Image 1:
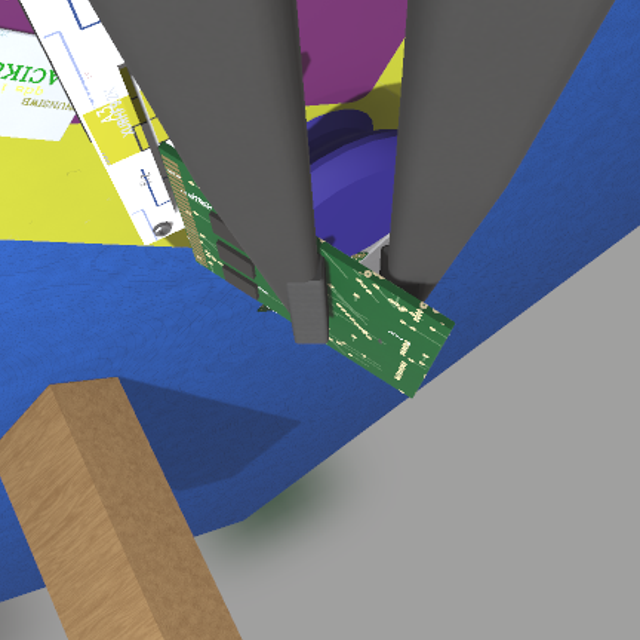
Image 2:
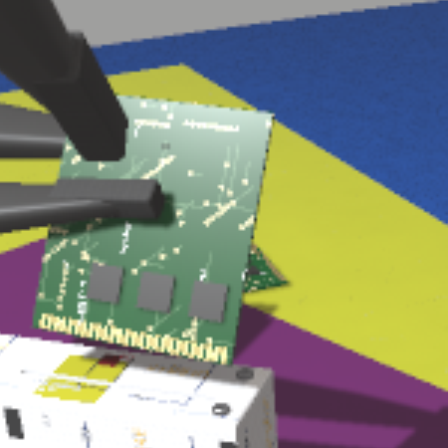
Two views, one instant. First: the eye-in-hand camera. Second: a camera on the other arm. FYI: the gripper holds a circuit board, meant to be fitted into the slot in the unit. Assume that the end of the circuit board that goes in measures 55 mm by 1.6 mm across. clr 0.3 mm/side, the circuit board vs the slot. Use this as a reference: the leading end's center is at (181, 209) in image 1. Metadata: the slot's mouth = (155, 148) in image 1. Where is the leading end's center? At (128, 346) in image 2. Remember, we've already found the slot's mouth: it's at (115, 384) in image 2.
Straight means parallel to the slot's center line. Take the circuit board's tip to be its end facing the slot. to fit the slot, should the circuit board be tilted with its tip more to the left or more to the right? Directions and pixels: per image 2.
right
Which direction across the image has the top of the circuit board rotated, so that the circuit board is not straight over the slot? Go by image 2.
Right
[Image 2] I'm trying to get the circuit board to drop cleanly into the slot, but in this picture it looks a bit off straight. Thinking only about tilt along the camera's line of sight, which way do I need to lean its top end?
Toward the camera
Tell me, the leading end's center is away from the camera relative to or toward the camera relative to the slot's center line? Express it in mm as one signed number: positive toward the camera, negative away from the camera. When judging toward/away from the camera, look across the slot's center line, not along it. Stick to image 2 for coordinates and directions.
3.4
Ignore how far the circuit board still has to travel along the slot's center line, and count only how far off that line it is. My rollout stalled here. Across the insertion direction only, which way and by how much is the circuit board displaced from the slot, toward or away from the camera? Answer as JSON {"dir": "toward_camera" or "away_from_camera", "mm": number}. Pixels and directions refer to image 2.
{"dir": "toward_camera", "mm": 3.4}
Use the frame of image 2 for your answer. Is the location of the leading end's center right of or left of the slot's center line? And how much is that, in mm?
Right, 4.6 mm
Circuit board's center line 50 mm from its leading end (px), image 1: (379, 334)
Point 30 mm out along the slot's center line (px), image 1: (217, 264)
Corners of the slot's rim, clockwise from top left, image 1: (117, 66), (128, 61), (183, 208), (175, 212)
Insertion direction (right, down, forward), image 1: [-0.48, -0.84, 0.26]
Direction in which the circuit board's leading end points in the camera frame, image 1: [-0.84, -0.53, 0.09]
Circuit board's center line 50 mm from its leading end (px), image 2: (162, 149)
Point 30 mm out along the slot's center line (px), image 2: (101, 278)
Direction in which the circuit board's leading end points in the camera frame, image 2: [-0.15, 0.98, -0.14]
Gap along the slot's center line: 12.3 mm
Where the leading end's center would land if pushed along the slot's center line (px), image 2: (133, 389)
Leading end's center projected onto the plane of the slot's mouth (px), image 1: (157, 164)
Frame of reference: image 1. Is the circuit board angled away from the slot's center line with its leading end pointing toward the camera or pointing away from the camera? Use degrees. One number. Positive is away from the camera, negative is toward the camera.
-6.1
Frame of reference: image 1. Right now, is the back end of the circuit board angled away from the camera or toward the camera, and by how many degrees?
Away from the camera, 6.1 degrees
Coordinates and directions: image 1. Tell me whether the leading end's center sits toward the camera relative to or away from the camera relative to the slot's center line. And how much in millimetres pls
Away, 5.6 mm
